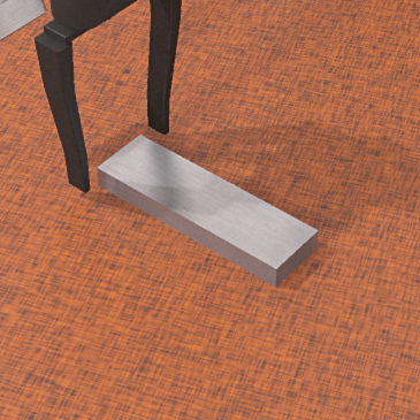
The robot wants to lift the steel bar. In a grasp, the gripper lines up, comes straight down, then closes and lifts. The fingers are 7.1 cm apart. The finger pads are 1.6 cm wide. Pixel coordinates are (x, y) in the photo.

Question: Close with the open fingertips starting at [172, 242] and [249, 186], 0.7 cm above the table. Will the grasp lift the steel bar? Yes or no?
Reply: Yes
